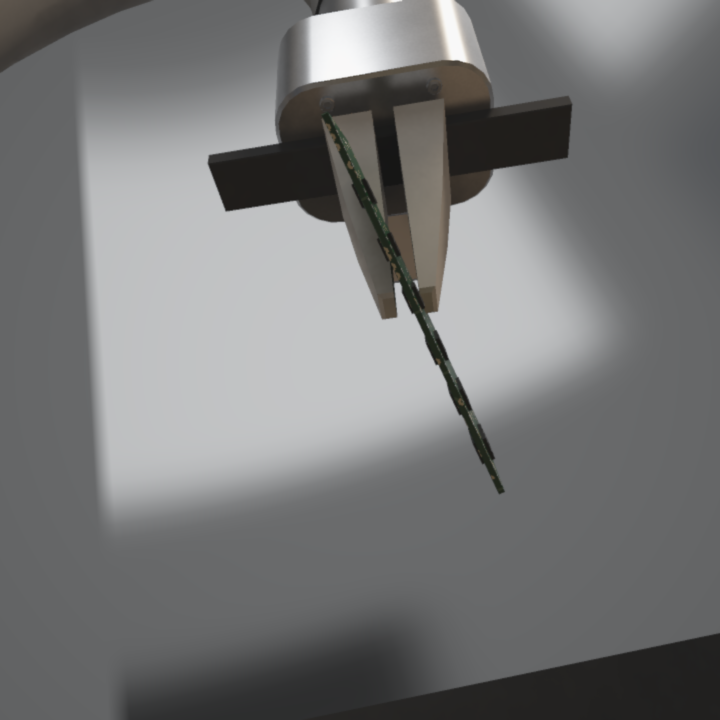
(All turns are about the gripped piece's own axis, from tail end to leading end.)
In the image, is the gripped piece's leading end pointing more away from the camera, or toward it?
toward
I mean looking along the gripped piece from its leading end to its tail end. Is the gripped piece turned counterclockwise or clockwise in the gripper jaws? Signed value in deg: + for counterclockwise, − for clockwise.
17.1
